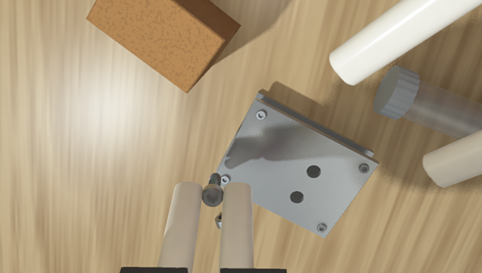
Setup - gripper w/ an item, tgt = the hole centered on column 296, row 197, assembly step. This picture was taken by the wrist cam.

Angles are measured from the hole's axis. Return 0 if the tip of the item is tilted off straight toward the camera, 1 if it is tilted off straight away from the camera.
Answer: 1

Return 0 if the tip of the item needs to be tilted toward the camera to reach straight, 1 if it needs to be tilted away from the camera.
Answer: 0

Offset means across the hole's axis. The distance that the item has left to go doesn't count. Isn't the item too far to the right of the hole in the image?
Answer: No

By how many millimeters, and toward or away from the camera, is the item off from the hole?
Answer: 9 mm toward the camera.

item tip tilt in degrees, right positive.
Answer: -6
